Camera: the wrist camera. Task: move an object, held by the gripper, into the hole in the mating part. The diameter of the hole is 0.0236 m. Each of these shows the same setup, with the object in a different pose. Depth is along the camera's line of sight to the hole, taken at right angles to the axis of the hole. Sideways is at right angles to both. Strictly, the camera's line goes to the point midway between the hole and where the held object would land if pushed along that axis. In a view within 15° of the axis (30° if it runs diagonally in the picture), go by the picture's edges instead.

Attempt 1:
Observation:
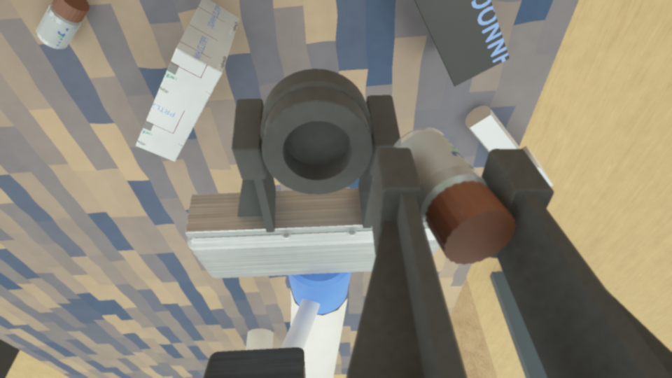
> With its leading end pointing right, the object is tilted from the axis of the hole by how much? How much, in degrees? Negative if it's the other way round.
-8.4

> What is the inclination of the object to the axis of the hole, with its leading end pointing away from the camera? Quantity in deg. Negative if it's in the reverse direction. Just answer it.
-2.3

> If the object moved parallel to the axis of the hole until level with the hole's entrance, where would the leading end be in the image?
[415, 148]

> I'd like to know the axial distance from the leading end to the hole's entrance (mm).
1.4 mm

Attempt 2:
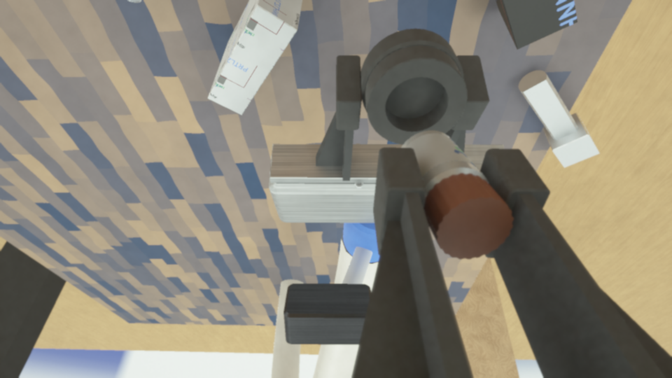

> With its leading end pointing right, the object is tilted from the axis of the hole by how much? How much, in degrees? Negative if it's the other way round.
-9.5

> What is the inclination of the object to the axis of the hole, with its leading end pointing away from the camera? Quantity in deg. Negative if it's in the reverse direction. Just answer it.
10.2

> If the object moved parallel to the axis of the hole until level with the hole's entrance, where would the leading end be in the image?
[414, 117]

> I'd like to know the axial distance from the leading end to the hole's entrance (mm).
23.7 mm

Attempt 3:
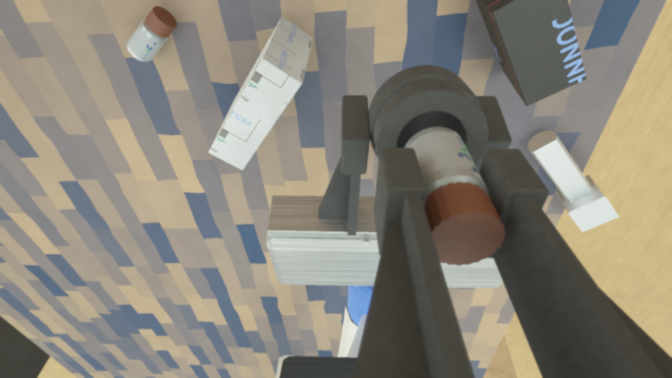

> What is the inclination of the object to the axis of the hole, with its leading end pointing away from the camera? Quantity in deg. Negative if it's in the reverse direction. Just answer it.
-4.9

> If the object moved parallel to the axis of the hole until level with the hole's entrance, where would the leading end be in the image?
[431, 149]

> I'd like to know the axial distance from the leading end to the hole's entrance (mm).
0.9 mm

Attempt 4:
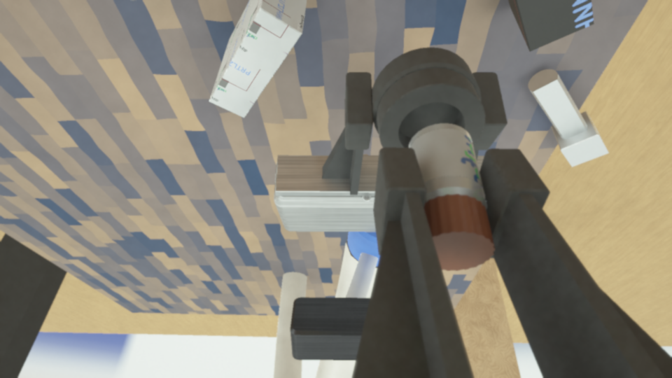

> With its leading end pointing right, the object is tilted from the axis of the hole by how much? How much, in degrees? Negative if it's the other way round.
5.2

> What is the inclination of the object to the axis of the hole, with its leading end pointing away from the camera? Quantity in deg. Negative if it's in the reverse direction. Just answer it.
-1.2

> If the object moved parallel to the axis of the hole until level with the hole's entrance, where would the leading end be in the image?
[432, 122]

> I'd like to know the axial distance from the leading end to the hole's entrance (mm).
11.5 mm
